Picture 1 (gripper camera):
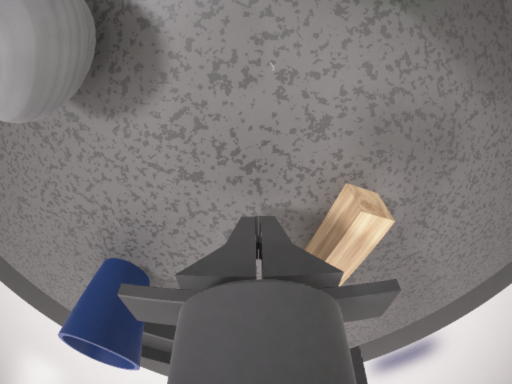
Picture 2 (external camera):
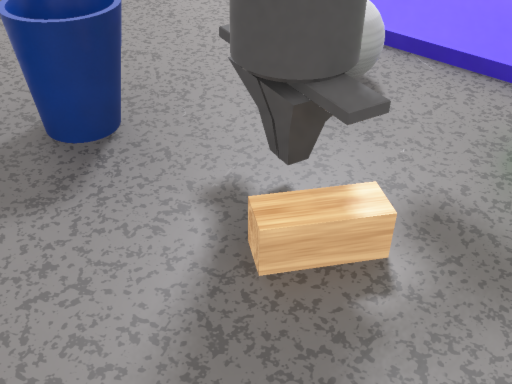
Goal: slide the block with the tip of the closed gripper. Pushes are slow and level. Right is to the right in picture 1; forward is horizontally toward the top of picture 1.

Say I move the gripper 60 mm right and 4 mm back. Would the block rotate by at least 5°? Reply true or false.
true

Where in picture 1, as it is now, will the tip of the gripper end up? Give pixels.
(366, 226)

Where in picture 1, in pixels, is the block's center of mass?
(344, 239)

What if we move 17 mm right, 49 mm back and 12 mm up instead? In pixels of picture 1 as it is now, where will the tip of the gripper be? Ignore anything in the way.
(286, 295)

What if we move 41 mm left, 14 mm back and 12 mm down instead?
(187, 227)

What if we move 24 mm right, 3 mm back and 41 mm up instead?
(317, 295)

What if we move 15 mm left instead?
(229, 224)

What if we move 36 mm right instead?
(327, 223)
